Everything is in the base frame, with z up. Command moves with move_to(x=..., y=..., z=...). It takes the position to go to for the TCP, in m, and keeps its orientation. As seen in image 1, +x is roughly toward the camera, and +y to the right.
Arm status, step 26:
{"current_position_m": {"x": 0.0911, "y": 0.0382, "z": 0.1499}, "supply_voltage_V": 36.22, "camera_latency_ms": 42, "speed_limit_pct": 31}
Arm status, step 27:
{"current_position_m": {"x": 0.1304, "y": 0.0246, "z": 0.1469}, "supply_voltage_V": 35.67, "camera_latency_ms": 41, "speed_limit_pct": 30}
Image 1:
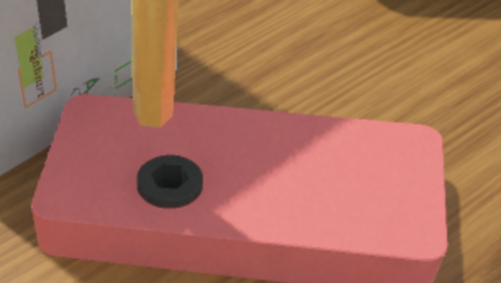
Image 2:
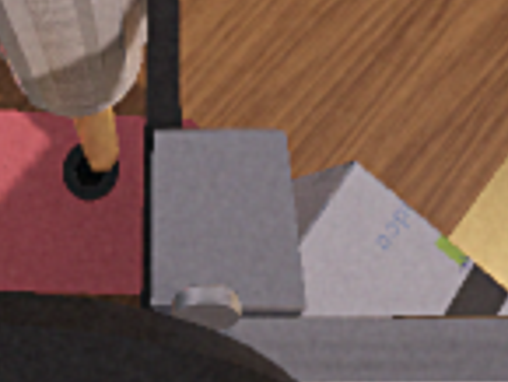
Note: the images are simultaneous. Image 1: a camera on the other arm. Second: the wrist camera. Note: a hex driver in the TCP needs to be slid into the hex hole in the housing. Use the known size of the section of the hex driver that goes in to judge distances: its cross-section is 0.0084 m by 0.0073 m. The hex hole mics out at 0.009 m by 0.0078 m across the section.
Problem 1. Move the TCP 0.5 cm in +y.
move_to(x=0.1304, y=0.0296, z=0.1469)
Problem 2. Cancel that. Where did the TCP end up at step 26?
{"x": 0.0911, "y": 0.0382, "z": 0.1499}
